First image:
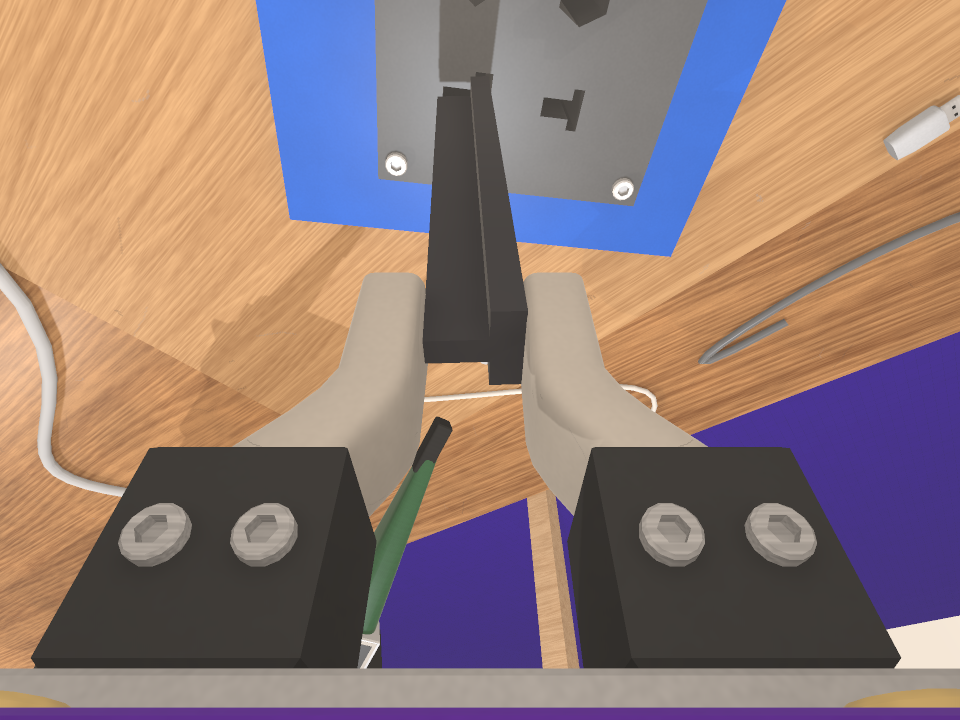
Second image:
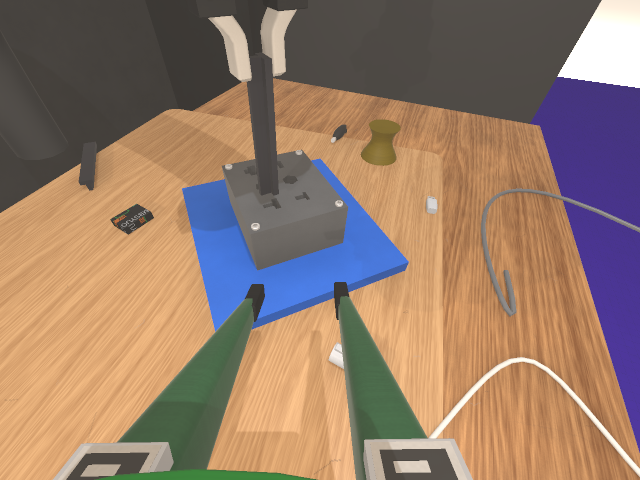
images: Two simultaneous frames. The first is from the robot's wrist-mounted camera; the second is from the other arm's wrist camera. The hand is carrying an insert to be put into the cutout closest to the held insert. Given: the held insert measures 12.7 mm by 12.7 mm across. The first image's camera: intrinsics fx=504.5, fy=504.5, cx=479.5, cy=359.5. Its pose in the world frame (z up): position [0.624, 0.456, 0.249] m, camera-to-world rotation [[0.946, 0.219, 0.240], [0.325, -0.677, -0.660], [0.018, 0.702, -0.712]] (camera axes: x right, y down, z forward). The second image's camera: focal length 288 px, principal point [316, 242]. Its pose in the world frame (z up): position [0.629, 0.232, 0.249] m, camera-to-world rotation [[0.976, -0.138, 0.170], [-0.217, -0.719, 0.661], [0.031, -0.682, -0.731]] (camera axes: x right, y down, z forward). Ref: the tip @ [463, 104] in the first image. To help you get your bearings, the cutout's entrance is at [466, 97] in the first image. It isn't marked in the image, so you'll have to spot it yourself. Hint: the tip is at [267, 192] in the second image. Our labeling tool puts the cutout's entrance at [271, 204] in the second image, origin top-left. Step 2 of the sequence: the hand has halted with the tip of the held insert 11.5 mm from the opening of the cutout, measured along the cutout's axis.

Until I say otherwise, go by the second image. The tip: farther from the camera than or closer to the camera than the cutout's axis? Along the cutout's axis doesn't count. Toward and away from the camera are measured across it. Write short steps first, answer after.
The second image: tip at [267, 192], cutout at [271, 204]
The first image: tip at [463, 104], cutout at [466, 97]
Let g be the gap along the axis, d the offset away from the second image's camera, and s the offset to the right in the second image
s ≈ -1.5 mm
In the second image it looks 9.8 mm out along the axis: 0.77 g + 0.63 d = 9.8
In the first image it looks 1.5 mm out along the axis: 0.29 g - 0.9 d + 0.33 s = 1.5
Solving: g = 11.5 mm, d = 1.5 mm
Answer: Farther
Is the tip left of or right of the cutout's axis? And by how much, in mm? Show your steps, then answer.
Tip at [267, 192], cutout at [271, 204]
Gap along the axis ≈ 11.5 mm
Pushed straight in, it lands at [269, 203]
Its miss has a component of 1.9 px left
Scale that way ≈ 1.27 px/mm
Offset = 1.9 / 1.27 = 1.5 mm
Answer: Left, 1.5 mm
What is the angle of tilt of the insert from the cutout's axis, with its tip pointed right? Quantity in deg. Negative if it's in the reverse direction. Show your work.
Tip at [267, 192]
50 mm back along its center line: [262, 128]
If it were straight, that would be at [260, 128]
The difference has a component of 1.7 px right
At about 1.58 px/mm, that's 1.7 / 1.58 = 1.1 mm
Its rear end leans asin(1.1 / 50) = 1° that way, so its tip points left
Answer: -1
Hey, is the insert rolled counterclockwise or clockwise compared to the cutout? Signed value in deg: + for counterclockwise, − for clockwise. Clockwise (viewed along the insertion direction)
7
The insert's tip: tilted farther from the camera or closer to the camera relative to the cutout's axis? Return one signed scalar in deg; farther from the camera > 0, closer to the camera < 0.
0
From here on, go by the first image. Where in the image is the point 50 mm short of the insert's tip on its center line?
[467, 198]
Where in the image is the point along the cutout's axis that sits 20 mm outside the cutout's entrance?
[466, 124]
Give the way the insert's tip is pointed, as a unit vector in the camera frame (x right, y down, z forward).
[-0.04, -0.70, 0.71]
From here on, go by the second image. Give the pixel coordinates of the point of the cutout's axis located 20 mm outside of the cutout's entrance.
[268, 183]
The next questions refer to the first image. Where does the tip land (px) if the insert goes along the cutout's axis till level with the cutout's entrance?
[463, 89]
